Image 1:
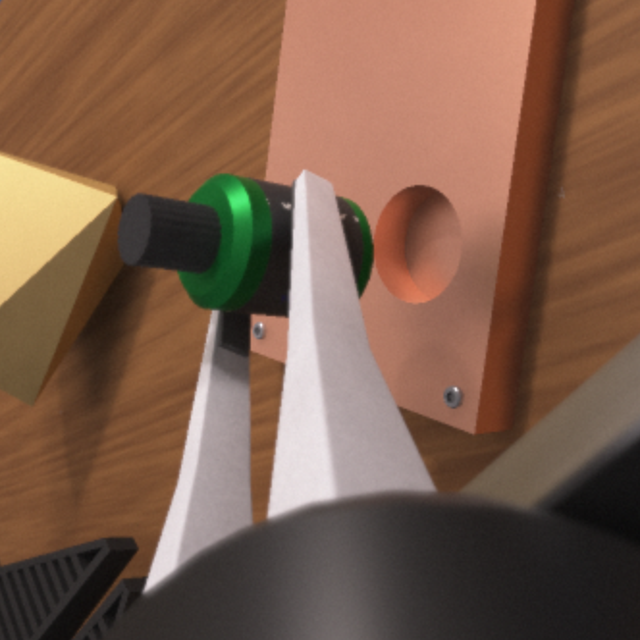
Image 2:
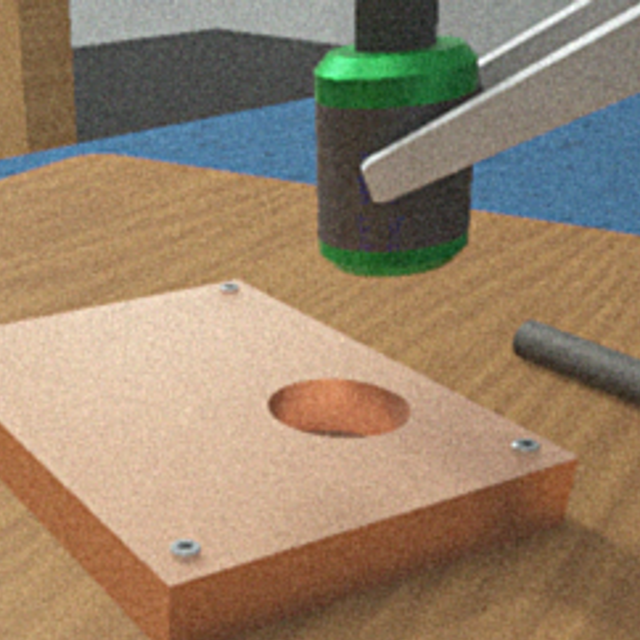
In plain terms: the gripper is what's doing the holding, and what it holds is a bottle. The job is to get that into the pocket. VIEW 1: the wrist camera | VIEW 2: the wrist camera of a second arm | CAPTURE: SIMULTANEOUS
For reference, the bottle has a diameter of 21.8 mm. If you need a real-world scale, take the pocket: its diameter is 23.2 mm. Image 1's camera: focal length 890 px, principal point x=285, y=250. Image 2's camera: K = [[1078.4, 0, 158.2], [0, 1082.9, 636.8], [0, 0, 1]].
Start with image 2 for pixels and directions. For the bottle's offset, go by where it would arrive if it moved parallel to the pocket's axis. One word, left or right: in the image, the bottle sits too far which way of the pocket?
right
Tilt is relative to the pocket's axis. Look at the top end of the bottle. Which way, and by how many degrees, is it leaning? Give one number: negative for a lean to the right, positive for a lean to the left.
+6°
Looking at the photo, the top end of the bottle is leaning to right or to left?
left
